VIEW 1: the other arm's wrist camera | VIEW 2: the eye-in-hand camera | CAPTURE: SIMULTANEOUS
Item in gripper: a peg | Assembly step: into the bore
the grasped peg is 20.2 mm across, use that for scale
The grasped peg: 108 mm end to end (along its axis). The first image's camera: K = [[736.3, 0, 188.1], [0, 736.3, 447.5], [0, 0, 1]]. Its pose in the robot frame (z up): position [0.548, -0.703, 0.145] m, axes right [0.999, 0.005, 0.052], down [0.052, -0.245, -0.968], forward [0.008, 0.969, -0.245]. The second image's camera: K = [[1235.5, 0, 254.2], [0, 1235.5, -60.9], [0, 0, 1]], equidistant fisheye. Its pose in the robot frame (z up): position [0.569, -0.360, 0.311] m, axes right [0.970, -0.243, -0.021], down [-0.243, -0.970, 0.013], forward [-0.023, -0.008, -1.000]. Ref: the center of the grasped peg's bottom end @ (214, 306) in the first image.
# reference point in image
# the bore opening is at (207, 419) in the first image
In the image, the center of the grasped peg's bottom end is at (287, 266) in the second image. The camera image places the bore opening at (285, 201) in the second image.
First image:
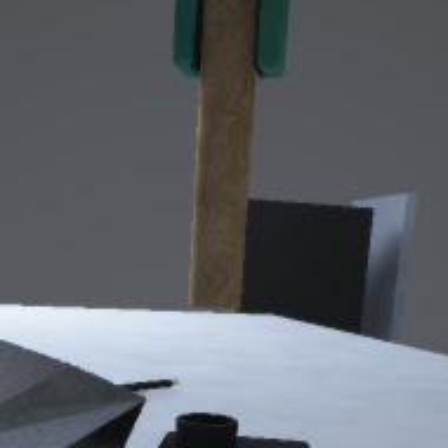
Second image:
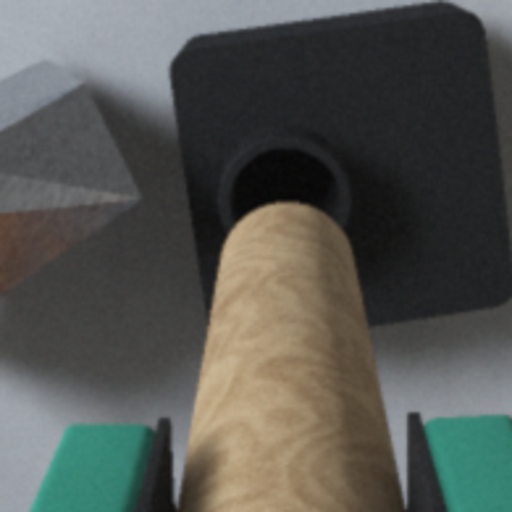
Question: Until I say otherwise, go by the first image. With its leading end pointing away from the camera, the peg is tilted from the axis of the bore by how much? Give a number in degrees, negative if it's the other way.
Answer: 0
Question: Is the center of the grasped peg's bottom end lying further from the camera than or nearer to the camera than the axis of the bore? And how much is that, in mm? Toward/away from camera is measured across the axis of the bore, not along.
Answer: 0.0 mm
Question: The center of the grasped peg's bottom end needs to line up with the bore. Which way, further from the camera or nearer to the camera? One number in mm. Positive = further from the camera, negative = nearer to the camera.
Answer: 0.0
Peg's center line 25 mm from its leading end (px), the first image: (218, 240)
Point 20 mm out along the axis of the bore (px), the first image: (210, 369)
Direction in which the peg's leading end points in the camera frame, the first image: [-0.05, 0.97, 0.25]
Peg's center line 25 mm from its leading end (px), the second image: (288, 318)
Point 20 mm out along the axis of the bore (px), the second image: (285, 227)
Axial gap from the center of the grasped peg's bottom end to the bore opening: 44.8 mm
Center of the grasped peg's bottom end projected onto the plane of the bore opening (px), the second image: (285, 201)
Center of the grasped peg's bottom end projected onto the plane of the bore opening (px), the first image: (207, 419)
